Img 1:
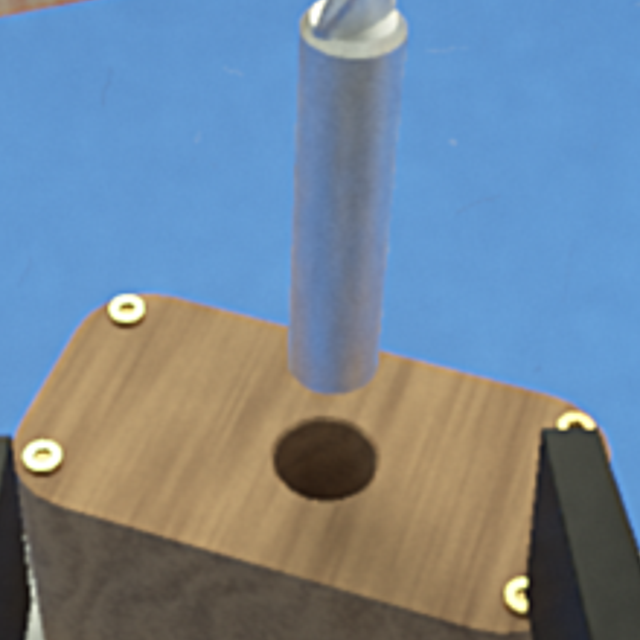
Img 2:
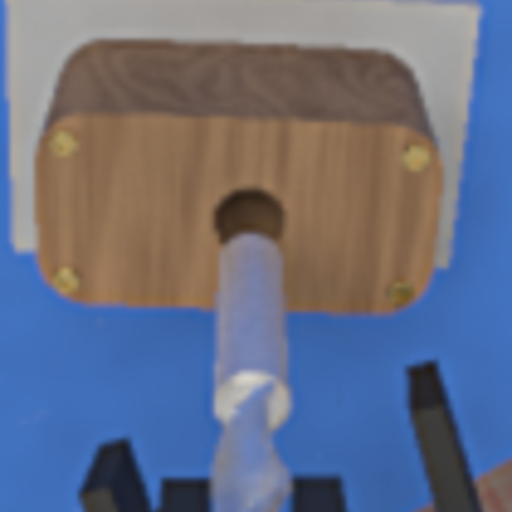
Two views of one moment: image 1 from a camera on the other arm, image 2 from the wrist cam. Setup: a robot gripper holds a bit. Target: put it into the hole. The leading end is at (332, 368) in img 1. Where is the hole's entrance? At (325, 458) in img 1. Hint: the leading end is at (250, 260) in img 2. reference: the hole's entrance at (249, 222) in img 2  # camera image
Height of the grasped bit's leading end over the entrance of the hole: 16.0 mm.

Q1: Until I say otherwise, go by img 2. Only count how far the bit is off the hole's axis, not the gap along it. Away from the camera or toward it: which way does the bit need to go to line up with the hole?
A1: away

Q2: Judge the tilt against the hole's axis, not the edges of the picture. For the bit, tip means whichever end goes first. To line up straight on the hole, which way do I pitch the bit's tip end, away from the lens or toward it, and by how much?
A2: Toward the lens, 3°

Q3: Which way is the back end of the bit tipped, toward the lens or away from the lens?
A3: Toward the lens

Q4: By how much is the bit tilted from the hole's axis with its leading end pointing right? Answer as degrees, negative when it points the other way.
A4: 0
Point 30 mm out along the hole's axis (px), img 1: (334, 288)
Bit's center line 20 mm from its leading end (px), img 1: (340, 240)
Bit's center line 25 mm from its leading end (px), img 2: (251, 329)
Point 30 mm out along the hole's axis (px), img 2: (251, 304)
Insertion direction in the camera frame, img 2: [0.01, -0.57, 0.82]
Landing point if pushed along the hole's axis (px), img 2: (250, 218)
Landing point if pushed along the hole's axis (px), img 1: (327, 454)

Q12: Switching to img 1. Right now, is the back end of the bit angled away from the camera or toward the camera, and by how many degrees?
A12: Away from the camera, 2 degrees

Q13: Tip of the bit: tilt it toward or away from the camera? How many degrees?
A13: Away, 2°
